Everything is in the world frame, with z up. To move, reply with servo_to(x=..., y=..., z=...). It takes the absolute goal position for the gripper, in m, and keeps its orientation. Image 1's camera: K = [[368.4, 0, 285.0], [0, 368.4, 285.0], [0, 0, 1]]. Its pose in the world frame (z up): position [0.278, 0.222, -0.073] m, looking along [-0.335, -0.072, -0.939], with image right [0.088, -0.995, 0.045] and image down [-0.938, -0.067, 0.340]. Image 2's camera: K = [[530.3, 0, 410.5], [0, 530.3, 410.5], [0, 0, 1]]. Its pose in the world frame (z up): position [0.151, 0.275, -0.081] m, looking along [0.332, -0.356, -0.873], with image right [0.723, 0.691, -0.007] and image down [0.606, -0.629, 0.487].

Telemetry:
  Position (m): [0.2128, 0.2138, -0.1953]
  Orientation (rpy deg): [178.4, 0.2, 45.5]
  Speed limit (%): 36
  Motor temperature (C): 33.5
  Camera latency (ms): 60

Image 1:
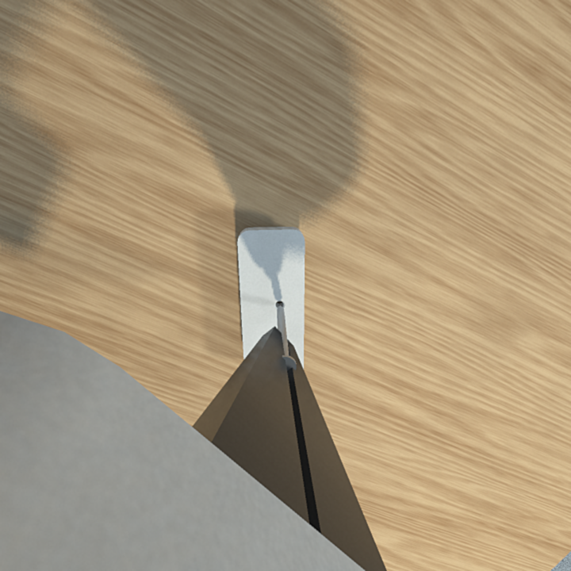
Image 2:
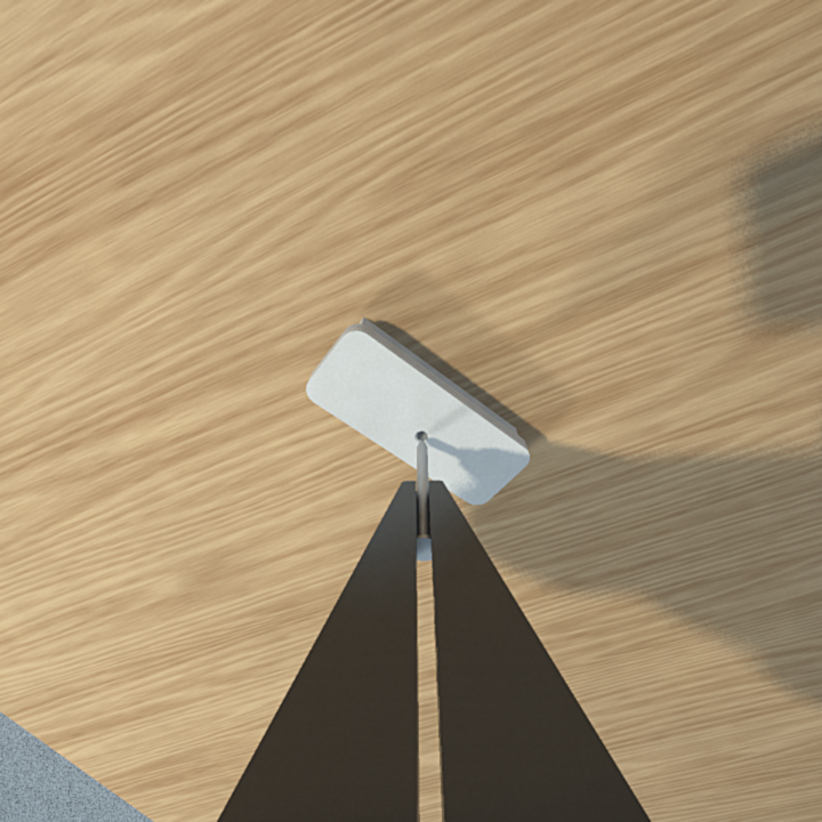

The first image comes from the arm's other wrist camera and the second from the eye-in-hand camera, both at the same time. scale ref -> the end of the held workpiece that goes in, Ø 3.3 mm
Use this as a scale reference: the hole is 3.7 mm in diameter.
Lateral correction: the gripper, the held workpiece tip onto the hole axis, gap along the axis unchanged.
servo_to(x=0.2127, y=0.2140, z=-0.1953)
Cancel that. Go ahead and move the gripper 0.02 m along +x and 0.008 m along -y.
servo_to(x=0.2328, y=0.2058, z=-0.1953)
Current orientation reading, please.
[178.4, 0.2, 45.5]
